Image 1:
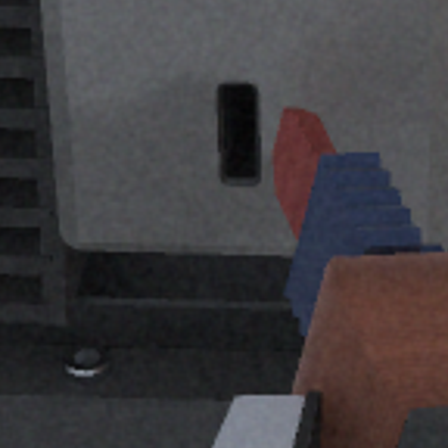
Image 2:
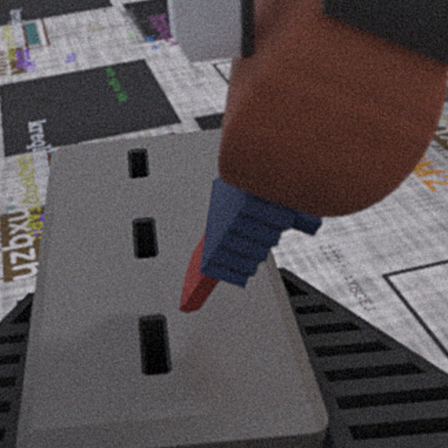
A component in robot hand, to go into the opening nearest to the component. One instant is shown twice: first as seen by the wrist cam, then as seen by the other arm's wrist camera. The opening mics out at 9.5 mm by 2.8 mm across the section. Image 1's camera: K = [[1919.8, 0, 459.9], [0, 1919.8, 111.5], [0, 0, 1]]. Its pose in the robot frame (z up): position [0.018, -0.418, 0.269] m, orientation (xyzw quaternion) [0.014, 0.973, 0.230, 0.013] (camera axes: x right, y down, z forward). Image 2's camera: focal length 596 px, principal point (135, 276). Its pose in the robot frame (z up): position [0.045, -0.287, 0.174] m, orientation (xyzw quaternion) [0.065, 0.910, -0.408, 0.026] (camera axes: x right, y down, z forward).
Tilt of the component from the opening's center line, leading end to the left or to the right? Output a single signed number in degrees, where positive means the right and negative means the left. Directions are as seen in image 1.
-24
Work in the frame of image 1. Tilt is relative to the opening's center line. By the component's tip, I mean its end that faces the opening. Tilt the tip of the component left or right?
Right
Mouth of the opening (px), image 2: (154, 343)
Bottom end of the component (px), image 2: (185, 296)
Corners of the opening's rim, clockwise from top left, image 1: (221, 87), (253, 88), (256, 181), (225, 181)
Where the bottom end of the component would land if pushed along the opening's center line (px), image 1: (289, 105)
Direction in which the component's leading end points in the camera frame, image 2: [-0.29, 0.58, 0.76]
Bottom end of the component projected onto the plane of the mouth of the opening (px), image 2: (186, 322)
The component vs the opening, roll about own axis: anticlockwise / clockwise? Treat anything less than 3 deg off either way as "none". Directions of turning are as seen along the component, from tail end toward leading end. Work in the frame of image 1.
Clockwise
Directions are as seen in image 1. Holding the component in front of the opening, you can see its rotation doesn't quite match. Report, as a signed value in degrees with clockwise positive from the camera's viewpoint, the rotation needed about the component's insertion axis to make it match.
-12 degrees
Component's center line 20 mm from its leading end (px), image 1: (357, 279)
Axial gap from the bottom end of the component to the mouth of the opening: 5 mm
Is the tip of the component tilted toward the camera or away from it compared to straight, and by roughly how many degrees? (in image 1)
Toward the camera, 6°
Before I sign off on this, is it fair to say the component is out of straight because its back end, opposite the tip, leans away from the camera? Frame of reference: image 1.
Yes
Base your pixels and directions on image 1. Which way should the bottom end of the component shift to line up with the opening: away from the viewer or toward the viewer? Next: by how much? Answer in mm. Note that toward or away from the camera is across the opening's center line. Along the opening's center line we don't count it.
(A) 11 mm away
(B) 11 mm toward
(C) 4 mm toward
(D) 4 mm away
D
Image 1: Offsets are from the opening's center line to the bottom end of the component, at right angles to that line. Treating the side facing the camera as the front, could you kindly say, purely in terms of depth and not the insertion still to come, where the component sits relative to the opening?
In front of it
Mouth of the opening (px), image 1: (239, 135)
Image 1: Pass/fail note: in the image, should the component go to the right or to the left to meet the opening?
To the left
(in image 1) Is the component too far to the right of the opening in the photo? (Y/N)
Y
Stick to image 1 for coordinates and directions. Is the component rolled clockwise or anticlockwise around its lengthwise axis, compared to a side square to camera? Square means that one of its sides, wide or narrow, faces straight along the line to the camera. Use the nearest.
Clockwise
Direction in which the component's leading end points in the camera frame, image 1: [-0.36, -0.59, 0.73]
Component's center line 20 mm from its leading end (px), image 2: (255, 189)
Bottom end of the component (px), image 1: (284, 130)
